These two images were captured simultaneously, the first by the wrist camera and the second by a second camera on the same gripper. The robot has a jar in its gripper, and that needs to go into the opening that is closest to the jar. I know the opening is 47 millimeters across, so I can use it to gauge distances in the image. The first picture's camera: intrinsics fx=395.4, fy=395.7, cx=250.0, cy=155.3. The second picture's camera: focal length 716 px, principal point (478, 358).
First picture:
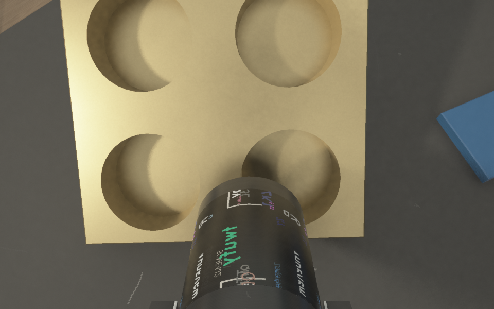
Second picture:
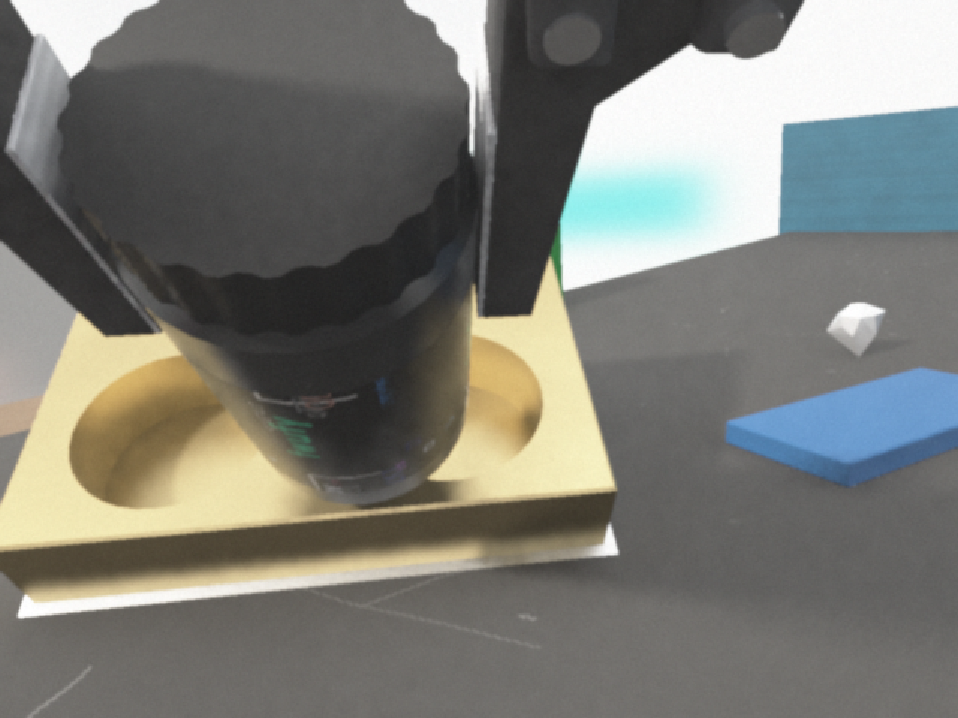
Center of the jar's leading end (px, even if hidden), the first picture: (250, 219)
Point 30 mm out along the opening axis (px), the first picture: (297, 196)
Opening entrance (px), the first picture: (290, 179)
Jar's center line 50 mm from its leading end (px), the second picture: (323, 280)
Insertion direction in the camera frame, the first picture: [0.01, -0.17, 0.99]

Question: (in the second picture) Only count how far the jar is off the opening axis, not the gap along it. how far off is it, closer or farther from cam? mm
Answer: closer, 12.1 mm

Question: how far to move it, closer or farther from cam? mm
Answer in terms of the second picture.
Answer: farther, 12.1 mm
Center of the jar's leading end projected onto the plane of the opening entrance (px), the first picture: (250, 207)
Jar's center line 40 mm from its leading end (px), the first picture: (250, 290)
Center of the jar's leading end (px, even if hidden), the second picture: (362, 401)

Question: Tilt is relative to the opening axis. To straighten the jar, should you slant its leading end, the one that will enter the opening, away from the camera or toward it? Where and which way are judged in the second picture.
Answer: toward

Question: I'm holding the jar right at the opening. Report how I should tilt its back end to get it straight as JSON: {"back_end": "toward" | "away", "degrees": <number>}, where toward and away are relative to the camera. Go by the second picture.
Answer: {"back_end": "away", "degrees": 18}
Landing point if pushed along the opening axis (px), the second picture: (371, 449)

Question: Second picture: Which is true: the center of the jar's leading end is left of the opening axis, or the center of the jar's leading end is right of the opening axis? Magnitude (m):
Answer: Left, 0.0195 m

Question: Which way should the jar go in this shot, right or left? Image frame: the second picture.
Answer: It should go right.
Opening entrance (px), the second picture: (447, 399)

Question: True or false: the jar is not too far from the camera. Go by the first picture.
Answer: False
